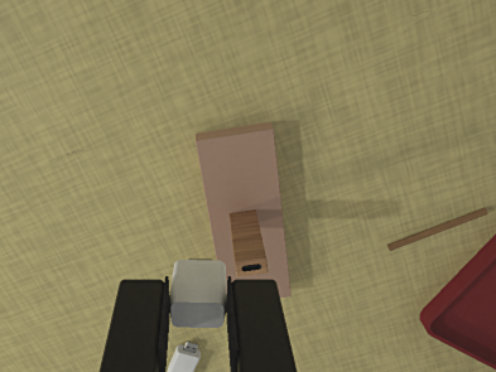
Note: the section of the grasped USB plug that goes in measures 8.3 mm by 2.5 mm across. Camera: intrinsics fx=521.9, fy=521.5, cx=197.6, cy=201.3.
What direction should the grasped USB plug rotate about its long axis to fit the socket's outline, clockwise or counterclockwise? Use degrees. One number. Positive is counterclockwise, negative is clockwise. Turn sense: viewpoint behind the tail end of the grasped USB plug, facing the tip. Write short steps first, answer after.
Across its tip, its midline runs from (187, 261) to (213, 261)
Matched to the socket, that would run from (187, 263) to (213, 259)
So it's rolled about 9° clockwise
So: +9
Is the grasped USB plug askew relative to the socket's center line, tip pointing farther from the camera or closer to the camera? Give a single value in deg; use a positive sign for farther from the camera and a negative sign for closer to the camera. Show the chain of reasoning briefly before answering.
If it were straight, the grasped USB plug would be seen about 33° from end-on
It's seen about 26° from end-on
Its tail end leans 33 - 26 = 7° closer to the camera, so its tip points farther from the camera
So: +7
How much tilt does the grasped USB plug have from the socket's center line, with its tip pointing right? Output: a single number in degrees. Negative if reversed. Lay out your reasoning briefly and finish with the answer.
Tip at (200, 261)
30 mm back along its center line: (197, 313)
If it were straight, that would be at (200, 325)
The difference has a component of 1.8 px left
At about 3.88 px/mm, that's 1.8 / 3.88 = 0.5 mm
Its tail end leans asin(0.5 / 30) = 1° that way, so its tip points right
So: +1
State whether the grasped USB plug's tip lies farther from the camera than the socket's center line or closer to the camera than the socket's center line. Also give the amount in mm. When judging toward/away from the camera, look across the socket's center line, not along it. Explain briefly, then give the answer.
Tip at (200, 261), socket at (251, 267)
Gap along the axis ≈ 57.6 mm
Pushed straight in, it lands at (199, 184)
Its miss has a component of 87.6 px closer to the camera
Scale that way ≈ 2.05 px/mm
Offset = 87.6 / 2.05 = 42.7 mm
So: 42.7 mm closer
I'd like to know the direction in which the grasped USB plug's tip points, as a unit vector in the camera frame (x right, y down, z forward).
[0.03, -0.33, 0.94]
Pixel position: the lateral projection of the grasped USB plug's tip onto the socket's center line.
(266, 360)
